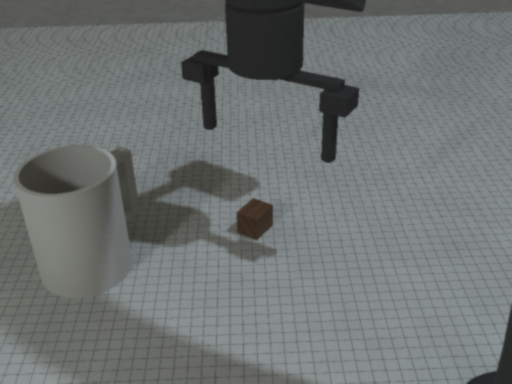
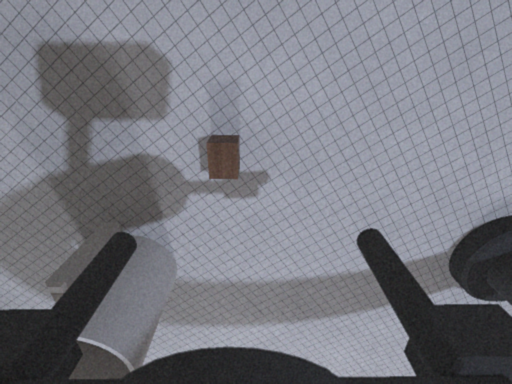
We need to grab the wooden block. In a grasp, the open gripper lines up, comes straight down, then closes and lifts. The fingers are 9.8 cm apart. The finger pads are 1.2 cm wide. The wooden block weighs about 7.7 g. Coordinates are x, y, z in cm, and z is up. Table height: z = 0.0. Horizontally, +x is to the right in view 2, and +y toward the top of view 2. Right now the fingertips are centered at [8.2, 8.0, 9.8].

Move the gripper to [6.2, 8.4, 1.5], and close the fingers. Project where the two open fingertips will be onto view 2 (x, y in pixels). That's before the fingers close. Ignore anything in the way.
[158, 166] and [290, 164]

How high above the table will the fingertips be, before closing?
1.5 cm

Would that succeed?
Yes.

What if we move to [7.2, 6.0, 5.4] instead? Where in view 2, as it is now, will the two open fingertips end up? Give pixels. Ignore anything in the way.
[158, 222] and [310, 220]

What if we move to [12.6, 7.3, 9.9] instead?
[236, 253] and [448, 250]

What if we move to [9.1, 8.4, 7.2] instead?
[173, 203] and [355, 200]

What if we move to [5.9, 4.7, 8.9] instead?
[116, 278] and [297, 276]
